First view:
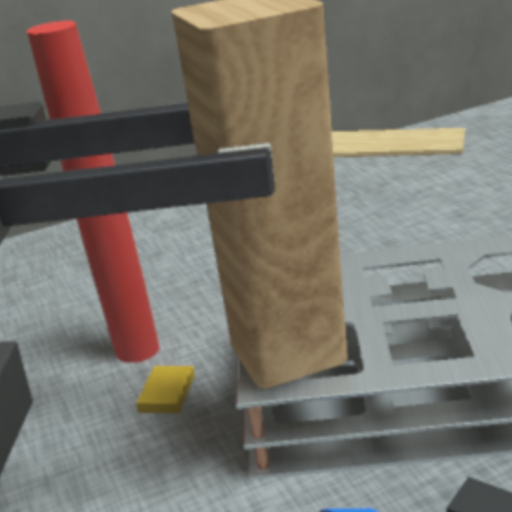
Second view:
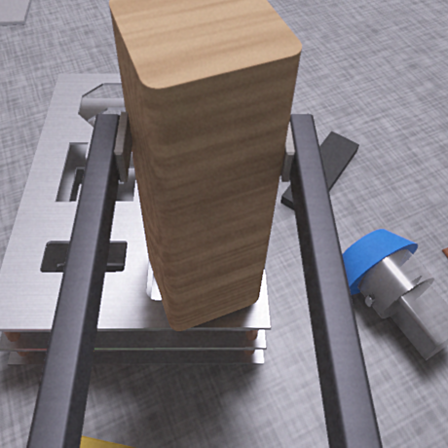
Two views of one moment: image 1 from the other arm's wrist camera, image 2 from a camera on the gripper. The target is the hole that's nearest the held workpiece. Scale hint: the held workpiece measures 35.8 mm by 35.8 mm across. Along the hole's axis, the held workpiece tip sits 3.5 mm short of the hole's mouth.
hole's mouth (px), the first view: [312, 350]
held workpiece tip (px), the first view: [287, 351]
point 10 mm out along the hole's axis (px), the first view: [310, 329]
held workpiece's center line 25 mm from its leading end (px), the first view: [280, 294]
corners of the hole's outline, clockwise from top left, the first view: [265, 330], [354, 320], [365, 373], [266, 383]
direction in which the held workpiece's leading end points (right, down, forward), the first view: [0.11, 0.80, 0.59]
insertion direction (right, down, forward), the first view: [0.11, 0.80, 0.59]
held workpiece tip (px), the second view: [202, 273]
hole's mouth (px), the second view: [193, 255]
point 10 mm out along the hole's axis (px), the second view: [193, 242]
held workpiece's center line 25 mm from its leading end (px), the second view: [201, 239]
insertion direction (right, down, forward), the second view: [0.00, 0.72, 0.70]
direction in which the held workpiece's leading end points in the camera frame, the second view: [0.00, 0.72, 0.70]
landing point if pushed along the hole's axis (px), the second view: [202, 277]
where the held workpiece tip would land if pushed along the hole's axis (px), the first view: [288, 358]
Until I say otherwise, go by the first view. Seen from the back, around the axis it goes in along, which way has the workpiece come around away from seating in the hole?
Counterclockwise
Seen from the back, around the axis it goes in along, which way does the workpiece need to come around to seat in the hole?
Clockwise
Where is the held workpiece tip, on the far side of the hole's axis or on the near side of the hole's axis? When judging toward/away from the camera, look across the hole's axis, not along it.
near side
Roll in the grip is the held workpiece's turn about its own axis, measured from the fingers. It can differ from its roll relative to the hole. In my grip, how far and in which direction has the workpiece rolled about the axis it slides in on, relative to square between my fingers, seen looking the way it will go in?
20° counterclockwise
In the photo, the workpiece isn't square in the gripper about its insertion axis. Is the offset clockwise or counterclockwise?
Counterclockwise
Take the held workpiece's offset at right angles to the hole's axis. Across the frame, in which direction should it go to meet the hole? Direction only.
right
